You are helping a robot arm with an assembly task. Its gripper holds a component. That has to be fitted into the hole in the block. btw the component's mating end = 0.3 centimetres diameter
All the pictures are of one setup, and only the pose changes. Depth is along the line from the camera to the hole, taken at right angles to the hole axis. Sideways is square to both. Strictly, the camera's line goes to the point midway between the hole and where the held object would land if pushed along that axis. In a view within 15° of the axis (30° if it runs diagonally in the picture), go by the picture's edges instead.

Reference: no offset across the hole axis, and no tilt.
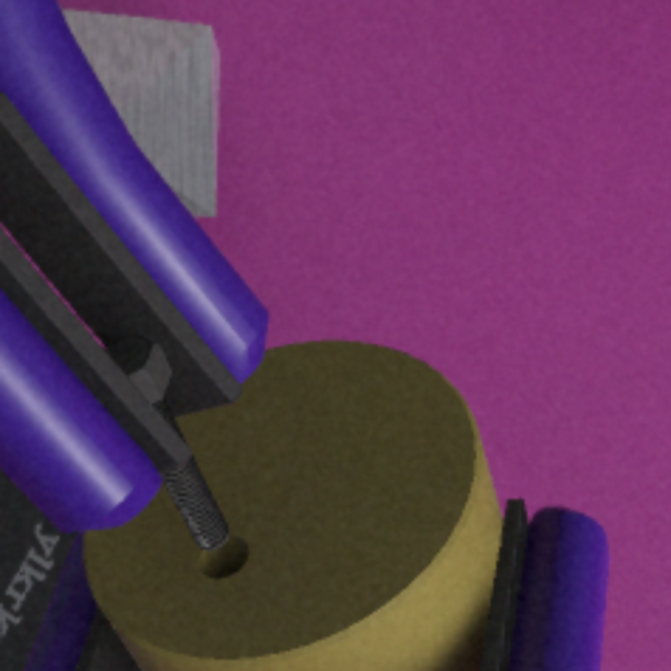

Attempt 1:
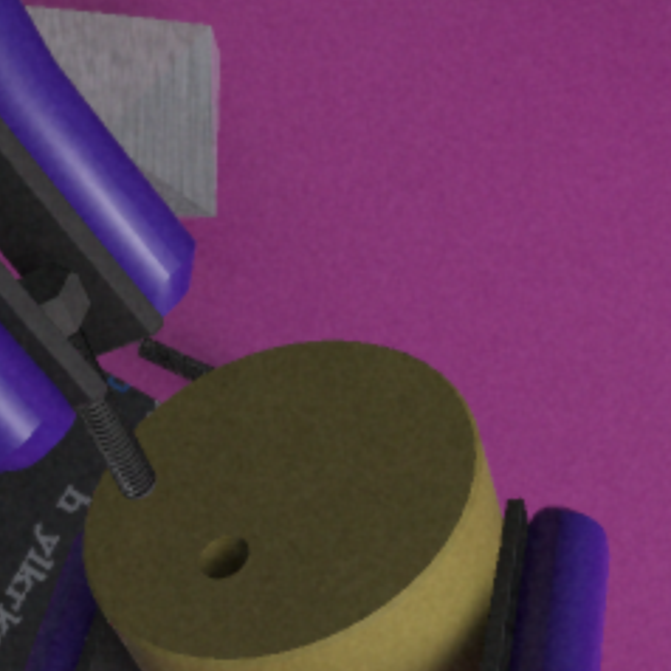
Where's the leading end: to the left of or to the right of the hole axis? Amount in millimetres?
Left, 3.2 mm
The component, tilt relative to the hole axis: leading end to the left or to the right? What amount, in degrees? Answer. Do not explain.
0°
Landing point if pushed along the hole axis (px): [191, 578]

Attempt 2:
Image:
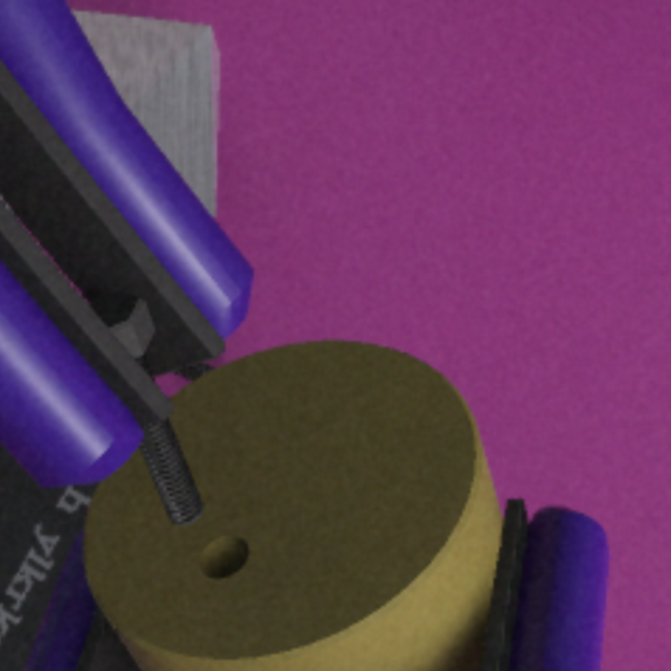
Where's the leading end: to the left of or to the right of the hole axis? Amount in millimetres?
Left, 1.0 mm
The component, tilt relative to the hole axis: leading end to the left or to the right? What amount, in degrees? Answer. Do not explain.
Left, 4°
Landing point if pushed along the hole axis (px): [209, 555]

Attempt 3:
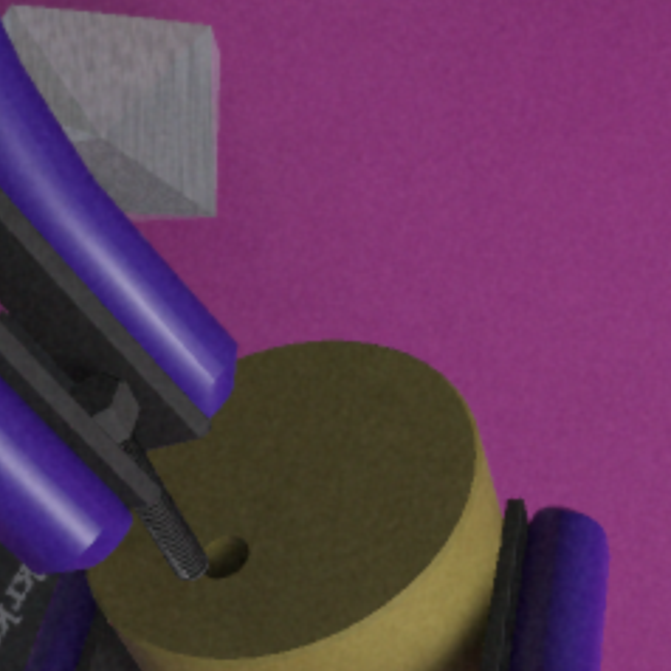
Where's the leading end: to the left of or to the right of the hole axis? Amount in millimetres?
Left, 2.6 mm
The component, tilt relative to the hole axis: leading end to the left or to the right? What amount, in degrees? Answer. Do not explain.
Right, 2°
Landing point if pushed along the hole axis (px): [201, 582]

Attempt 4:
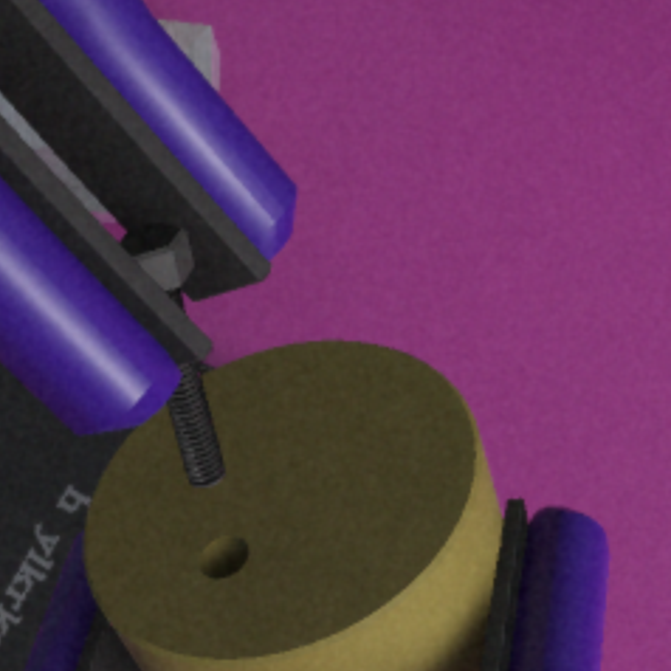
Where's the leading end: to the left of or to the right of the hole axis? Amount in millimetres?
Right, 1.7 mm
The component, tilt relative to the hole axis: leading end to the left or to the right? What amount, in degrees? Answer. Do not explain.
Left, 9°
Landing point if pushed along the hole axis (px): [253, 567]

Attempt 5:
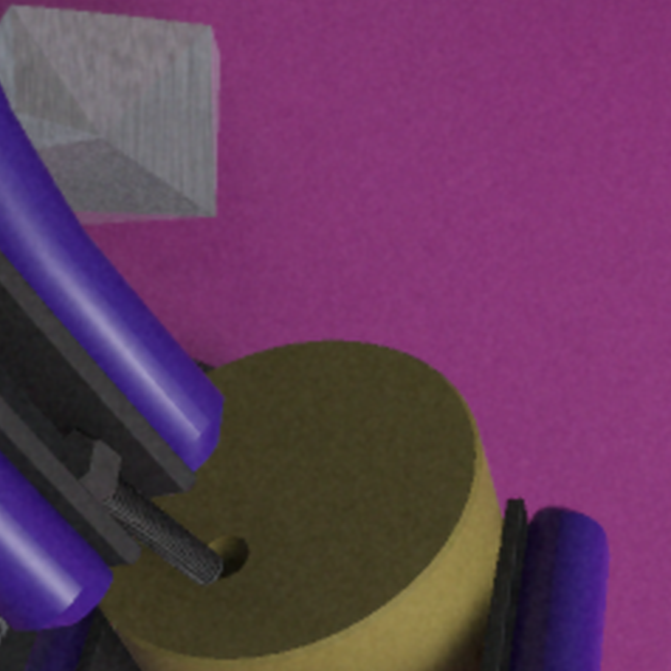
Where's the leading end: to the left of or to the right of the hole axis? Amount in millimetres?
Left, 1.6 mm
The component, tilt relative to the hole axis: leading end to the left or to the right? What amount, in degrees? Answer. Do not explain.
Right, 15°
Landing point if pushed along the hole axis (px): [209, 573]
